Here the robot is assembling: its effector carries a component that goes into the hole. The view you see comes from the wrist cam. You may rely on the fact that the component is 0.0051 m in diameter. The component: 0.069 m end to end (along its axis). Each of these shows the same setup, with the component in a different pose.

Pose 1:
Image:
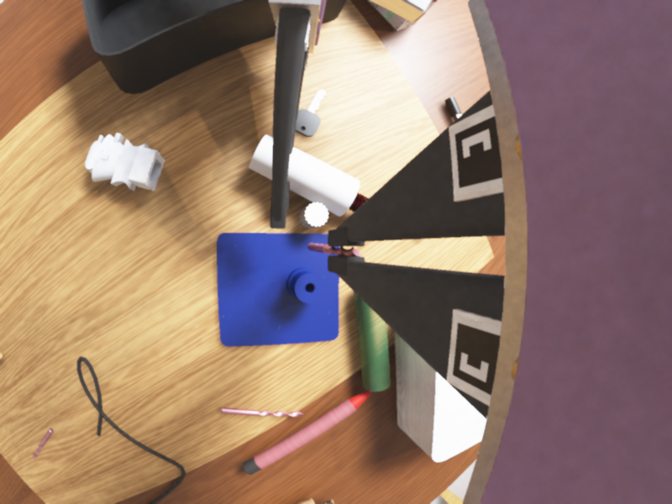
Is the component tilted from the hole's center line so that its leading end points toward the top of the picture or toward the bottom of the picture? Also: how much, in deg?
2° up
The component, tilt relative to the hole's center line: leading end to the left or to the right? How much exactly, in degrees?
4° left
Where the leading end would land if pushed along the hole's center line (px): (309, 247)
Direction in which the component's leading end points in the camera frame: [-0.38, -0.05, 0.92]

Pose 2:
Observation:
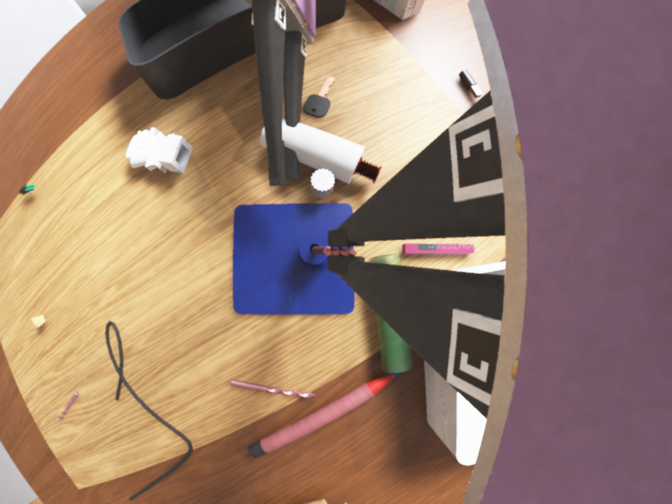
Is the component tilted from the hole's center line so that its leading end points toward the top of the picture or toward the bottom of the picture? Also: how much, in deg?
6° up
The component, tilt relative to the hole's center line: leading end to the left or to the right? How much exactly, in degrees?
15° left
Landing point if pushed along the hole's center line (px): (315, 250)
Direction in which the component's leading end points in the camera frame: [-0.31, -0.01, 0.95]

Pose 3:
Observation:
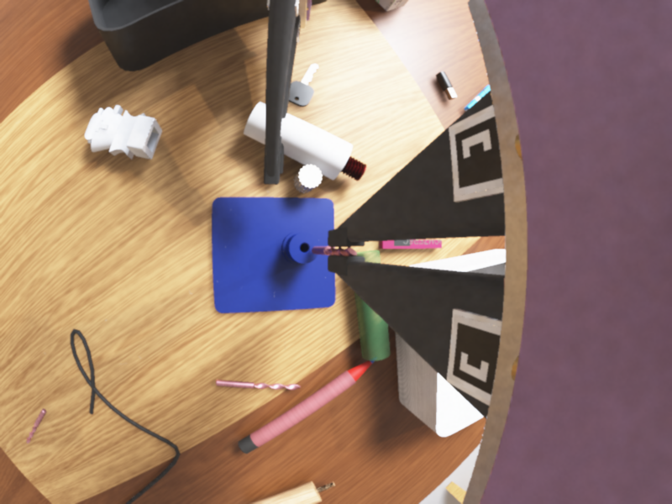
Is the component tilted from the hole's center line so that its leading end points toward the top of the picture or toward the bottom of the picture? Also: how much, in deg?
0°
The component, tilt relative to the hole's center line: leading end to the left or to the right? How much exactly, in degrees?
0°
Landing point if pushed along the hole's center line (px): (313, 250)
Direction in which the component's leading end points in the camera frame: [-0.31, -0.01, 0.95]

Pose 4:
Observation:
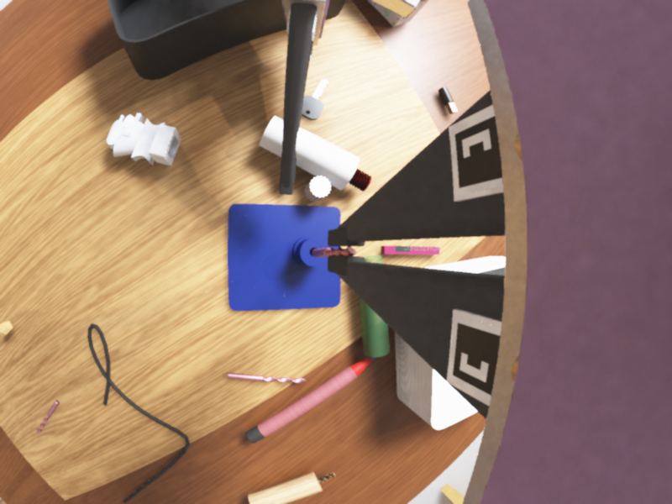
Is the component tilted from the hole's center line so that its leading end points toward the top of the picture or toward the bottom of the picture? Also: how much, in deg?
2° down
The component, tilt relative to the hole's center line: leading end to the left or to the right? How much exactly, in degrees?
0°
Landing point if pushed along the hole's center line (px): (308, 252)
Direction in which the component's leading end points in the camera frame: [-0.31, 0.02, 0.95]

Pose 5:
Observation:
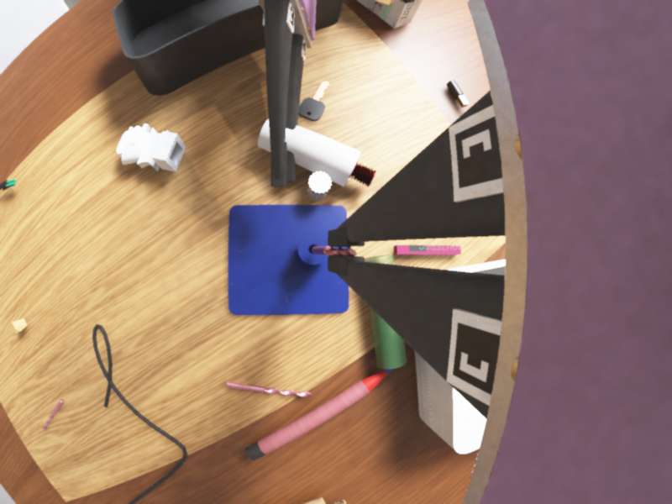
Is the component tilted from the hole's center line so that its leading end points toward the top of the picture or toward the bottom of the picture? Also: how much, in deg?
6° up
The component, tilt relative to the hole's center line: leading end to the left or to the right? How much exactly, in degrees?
9° left
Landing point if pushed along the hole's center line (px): (314, 251)
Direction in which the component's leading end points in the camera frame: [-0.31, -0.01, 0.95]

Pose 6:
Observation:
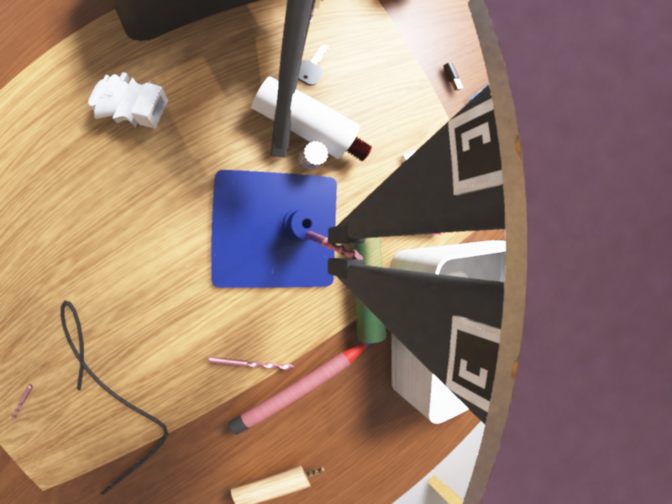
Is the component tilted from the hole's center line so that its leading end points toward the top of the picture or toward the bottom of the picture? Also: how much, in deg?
8° up
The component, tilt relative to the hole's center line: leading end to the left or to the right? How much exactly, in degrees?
5° left
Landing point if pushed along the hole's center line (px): (307, 234)
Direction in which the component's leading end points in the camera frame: [-0.42, -0.20, 0.89]

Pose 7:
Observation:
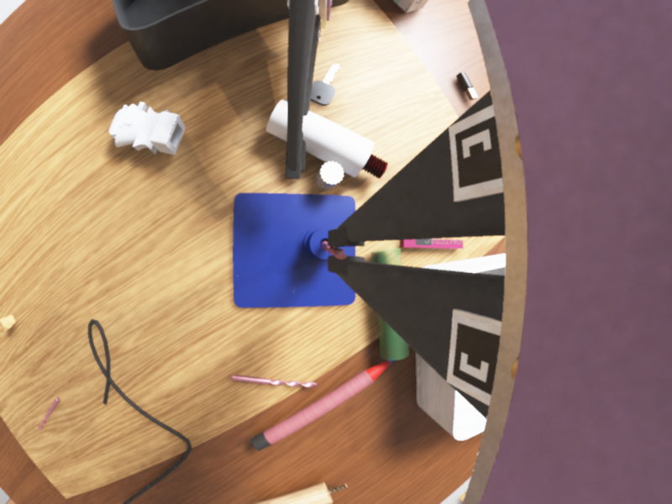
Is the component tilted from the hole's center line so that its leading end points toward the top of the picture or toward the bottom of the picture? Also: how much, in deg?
5° up
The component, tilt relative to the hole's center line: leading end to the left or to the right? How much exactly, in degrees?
5° right
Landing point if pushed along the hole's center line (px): (324, 245)
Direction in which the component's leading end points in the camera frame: [-0.16, -0.09, 0.98]

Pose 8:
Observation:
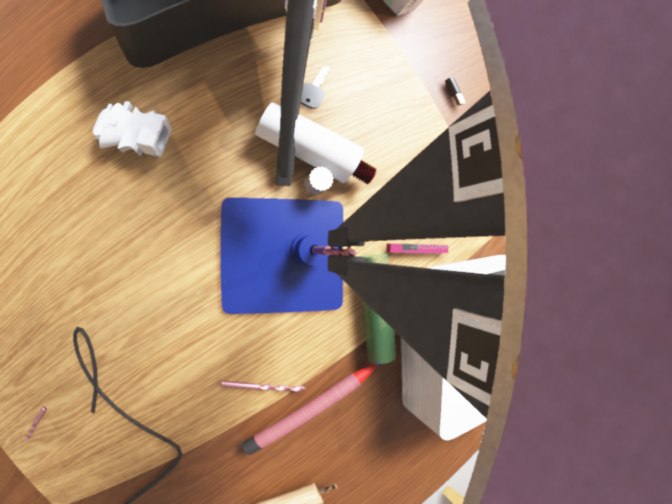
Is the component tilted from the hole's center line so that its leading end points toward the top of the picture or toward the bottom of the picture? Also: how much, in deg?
0°
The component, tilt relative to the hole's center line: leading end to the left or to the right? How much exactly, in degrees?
0°
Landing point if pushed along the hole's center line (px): (314, 250)
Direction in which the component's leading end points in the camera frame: [-0.31, -0.01, 0.95]
